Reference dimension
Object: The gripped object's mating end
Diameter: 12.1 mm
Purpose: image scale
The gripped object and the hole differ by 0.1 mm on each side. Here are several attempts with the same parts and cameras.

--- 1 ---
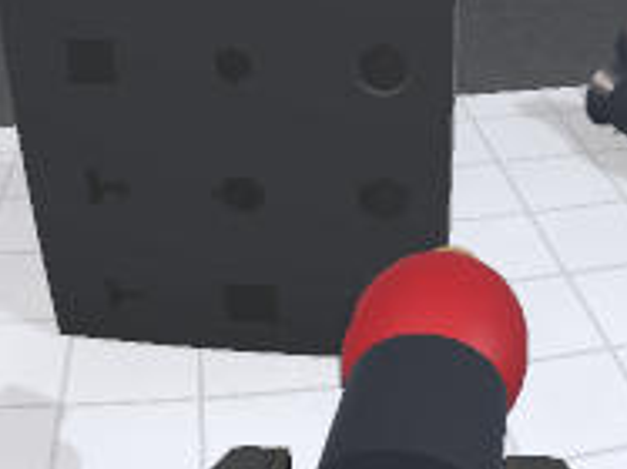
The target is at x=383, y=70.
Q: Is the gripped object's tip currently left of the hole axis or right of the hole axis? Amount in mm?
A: 16.5 mm right
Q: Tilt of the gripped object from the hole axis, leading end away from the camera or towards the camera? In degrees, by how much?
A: 4° away
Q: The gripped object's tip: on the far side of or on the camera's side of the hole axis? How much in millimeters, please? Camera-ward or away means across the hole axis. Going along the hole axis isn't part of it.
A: 10.1 mm to the far side
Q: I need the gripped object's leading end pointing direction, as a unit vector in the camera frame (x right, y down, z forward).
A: [0.18, -0.29, 0.94]
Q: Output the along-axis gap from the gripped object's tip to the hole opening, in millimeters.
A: 68.2

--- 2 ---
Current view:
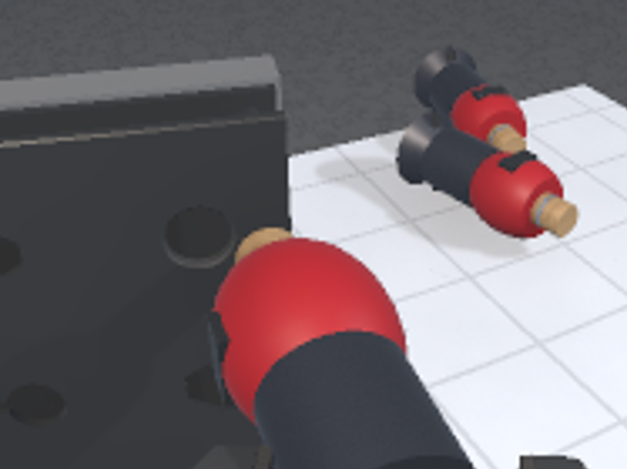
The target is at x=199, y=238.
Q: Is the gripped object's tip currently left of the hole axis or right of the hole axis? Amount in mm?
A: 11.4 mm right
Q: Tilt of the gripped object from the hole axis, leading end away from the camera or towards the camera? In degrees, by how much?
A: 2° towards
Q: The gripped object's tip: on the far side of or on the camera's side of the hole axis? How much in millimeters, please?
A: 2.3 mm to the far side
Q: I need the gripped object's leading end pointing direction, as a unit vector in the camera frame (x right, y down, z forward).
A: [-0.35, -0.37, 0.86]
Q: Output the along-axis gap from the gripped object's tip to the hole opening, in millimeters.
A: 5.8
